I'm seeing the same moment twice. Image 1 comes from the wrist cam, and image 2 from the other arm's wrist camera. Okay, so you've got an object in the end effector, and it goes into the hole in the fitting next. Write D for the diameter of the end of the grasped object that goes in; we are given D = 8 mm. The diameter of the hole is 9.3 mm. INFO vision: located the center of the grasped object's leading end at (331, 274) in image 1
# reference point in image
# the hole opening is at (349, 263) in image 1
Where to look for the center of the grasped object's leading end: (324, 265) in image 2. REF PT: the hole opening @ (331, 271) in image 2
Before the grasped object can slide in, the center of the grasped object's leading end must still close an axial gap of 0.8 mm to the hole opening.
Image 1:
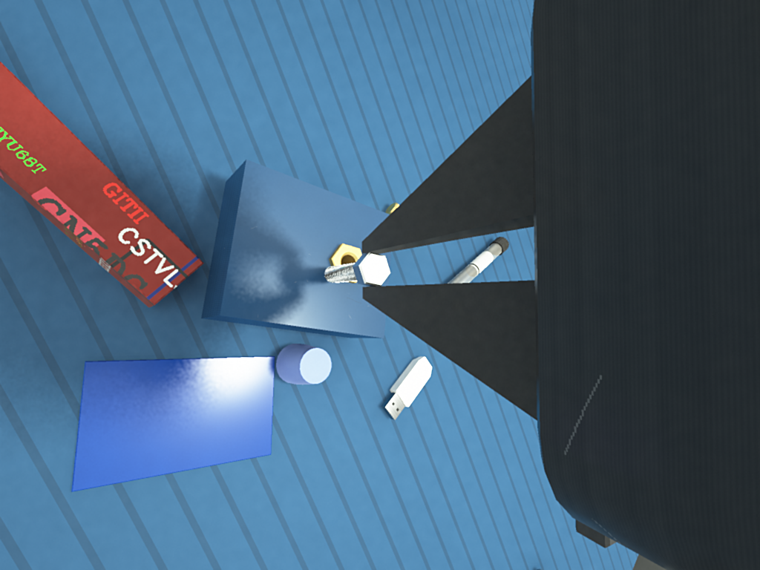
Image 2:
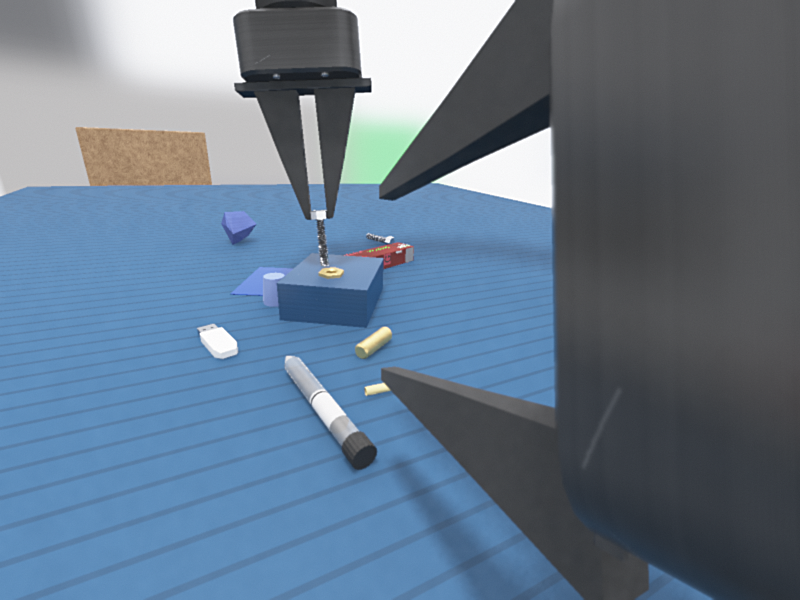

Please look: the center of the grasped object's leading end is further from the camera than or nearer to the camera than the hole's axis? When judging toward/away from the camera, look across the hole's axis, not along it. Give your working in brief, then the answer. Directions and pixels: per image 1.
Image 1: tip at (331, 274), hole at (349, 263)
Image 2: tip at (324, 265), hole at (331, 271)
Let g be the gap along the axis, d the offset away from image 1's camera, and s the offset downward in image 1
s ≈ 3.2 mm
In image 1 it looks -10.2 mm out along the axis: 0.57 g + 0.82 d - 0.01 s = -10.2
In image 2 it looks 4.6 mm out along the axis: 0.95 g - 0.31 d - 0.05 s = 4.6
Solving: g = 0.8 mm, d = -12.9 mm
Final answer: nearer

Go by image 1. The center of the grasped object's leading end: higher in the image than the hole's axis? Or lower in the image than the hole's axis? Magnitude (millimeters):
lower, 3.2 mm

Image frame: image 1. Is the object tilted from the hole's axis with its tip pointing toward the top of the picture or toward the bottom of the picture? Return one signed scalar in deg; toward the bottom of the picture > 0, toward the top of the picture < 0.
-3

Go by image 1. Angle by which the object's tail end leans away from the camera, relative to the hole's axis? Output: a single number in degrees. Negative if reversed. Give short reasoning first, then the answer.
Tip at (331, 274)
30 mm back along its center line: (358, 271)
If it were straight, that would be at (367, 265)
The difference has a component of 9.5 px nearer to the camera
At about 1.89 px/mm, that's 9.5 / 1.89 = 5.0 mm
Its tail end leans asin(5.0 / 30) = 10° that way, so its tip points further from the camera
Final answer: -10
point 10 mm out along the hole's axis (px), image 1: (360, 260)
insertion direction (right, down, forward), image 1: [-0.61, 0.10, 0.78]
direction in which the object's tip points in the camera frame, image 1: [-0.49, 0.02, 0.87]
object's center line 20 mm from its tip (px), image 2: (322, 242)
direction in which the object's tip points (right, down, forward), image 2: [0.06, 0.97, 0.25]
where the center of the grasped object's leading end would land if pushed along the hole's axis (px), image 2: (324, 266)
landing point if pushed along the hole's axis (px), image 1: (330, 274)

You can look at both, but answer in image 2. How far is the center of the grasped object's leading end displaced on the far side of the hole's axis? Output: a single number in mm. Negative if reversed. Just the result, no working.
12.2

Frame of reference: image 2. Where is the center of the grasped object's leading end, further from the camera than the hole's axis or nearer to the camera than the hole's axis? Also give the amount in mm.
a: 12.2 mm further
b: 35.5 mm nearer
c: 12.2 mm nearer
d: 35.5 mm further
a
